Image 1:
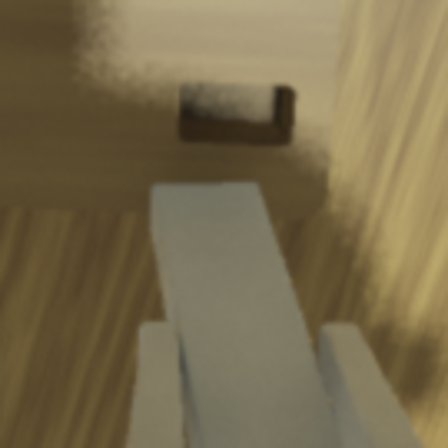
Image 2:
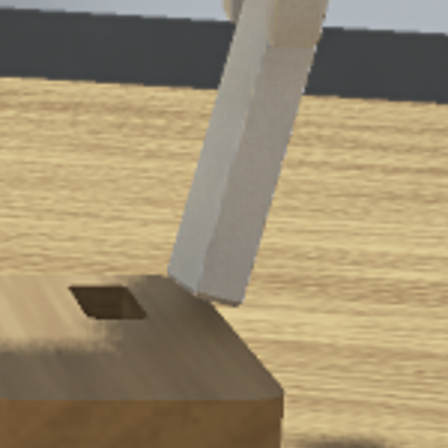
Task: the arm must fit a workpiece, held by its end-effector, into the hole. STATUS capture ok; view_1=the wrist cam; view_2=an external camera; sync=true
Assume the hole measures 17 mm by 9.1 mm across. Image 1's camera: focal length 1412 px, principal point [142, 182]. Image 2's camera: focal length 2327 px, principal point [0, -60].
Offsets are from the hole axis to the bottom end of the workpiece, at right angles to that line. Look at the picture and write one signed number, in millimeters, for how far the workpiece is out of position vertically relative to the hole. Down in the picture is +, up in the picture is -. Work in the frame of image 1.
+12.9 mm
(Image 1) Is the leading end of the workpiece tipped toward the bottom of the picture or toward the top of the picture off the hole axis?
up
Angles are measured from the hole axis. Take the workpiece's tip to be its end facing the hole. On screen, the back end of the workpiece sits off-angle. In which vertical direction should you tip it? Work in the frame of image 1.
Up
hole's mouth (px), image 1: [236, 113]
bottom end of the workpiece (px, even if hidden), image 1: [203, 203]
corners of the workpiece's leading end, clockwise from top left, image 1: [156, 186], [252, 184], [250, 221], [155, 223]
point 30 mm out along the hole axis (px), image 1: [250, 152]
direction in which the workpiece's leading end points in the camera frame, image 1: [-0.08, -0.45, 0.89]
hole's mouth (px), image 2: [107, 301]
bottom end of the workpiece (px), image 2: [202, 293]
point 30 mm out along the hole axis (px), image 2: [118, 101]
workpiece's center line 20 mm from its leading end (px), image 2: [239, 161]
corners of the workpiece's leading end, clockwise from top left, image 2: [169, 279], [207, 289], [236, 308], [196, 298]
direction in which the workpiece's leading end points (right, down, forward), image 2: [-0.28, 0.96, -0.01]
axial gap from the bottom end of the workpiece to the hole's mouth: 2.5 mm
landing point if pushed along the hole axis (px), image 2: [201, 310]
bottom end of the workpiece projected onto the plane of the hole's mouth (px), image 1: [203, 199]
